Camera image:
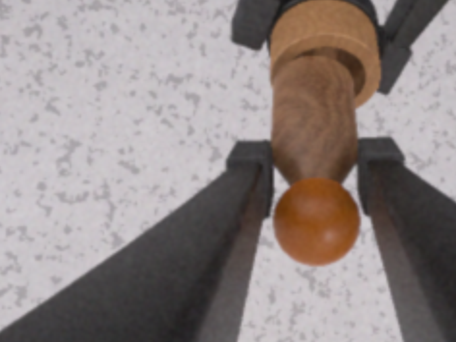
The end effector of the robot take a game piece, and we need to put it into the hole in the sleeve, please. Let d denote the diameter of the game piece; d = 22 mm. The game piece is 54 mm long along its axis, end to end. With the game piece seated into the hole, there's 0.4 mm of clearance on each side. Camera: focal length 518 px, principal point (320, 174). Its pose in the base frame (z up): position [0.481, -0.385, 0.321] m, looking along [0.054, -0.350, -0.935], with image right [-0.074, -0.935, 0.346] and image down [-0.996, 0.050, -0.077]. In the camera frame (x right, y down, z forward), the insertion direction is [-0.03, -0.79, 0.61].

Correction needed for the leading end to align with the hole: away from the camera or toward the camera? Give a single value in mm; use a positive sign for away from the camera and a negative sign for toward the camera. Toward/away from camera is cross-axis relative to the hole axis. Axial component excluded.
0.5
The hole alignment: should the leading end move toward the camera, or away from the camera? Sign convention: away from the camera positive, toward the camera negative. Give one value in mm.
0.5
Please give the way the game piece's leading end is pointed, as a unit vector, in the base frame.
[0.82, -0.23, -0.52]
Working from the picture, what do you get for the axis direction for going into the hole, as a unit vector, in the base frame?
[0.82, -0.23, -0.52]
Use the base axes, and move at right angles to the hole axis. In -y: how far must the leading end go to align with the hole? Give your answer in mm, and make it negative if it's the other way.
3.3
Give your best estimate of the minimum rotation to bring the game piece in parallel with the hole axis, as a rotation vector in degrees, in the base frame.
[0, 0, 0]
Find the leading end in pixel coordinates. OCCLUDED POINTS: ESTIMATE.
(313, 86)
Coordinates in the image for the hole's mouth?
(325, 79)
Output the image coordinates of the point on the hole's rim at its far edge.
(326, 108)
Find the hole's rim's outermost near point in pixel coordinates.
(324, 46)
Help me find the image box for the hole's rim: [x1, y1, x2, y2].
[284, 46, 365, 108]
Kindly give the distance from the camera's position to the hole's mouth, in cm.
14.6 cm
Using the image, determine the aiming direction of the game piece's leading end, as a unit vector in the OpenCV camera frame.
[-0.03, -0.79, 0.61]
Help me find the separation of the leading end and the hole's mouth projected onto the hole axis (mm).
3.1 mm
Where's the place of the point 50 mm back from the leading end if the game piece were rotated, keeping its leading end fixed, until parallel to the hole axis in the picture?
(317, 246)
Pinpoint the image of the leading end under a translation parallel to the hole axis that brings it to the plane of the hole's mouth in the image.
(312, 78)
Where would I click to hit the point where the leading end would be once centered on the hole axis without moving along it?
(325, 87)
